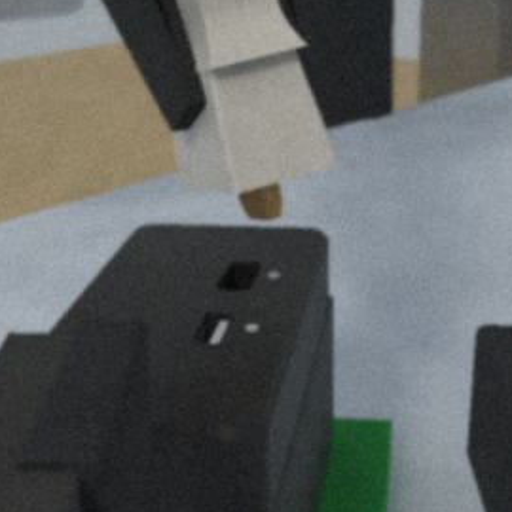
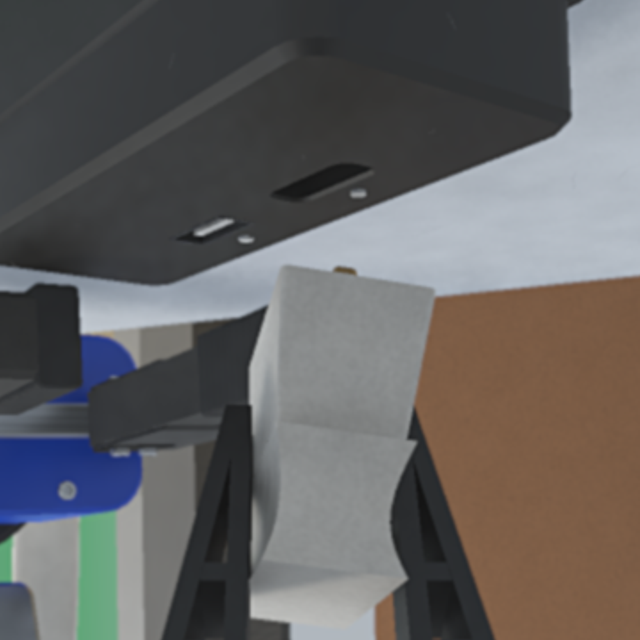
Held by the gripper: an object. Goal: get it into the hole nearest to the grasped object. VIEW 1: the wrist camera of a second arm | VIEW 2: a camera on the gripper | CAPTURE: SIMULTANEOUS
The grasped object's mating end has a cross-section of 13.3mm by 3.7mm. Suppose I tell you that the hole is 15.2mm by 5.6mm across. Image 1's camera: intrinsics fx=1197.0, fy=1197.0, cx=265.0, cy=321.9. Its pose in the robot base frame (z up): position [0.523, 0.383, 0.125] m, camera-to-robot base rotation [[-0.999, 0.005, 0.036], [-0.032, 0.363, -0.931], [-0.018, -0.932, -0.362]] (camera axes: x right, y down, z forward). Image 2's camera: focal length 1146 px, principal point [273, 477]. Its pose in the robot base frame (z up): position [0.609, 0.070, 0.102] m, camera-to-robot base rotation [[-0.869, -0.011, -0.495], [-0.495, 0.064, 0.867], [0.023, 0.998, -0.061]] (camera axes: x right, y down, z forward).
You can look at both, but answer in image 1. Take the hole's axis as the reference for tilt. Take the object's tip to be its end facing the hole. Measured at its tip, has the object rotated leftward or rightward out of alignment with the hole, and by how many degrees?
Rightward, 13°
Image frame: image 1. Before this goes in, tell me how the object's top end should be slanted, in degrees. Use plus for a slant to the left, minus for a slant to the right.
-13°
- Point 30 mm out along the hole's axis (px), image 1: [235, 101]
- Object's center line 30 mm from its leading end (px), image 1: [220, 37]
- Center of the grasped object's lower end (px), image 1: [264, 217]
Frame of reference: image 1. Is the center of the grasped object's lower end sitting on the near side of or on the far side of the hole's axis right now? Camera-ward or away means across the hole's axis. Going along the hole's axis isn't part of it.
Near side
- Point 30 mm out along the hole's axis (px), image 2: [327, 427]
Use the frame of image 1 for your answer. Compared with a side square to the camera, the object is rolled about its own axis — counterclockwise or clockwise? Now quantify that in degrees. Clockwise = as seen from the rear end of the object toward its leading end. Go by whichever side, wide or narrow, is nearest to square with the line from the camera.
Counterclockwise, 18°
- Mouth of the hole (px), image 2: [321, 183]
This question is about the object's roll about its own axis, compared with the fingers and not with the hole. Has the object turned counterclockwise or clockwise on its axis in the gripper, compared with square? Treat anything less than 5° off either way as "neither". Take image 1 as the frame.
Clockwise
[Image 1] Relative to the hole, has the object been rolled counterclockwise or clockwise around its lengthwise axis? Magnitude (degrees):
Counterclockwise, 29°
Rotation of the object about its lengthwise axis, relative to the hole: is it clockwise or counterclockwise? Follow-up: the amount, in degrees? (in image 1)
Counterclockwise, 29°
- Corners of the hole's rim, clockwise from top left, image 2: [266, 196], [342, 162], [378, 170], [301, 203]
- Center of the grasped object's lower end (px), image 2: [338, 285]
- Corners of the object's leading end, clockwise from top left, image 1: [247, 218], [262, 214], [283, 216], [267, 221]
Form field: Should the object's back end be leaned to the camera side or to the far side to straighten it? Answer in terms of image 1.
The back end should be leaned 9° to the camera side.
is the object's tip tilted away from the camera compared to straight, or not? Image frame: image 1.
no
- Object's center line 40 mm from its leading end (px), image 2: [309, 594]
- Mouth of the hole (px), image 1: [239, 275]
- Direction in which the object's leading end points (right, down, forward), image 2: [0.10, -0.95, 0.30]
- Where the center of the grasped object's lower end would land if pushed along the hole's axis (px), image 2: [336, 197]
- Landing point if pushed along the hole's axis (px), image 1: [266, 282]
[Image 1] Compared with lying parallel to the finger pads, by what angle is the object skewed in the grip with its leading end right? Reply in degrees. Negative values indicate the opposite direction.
6
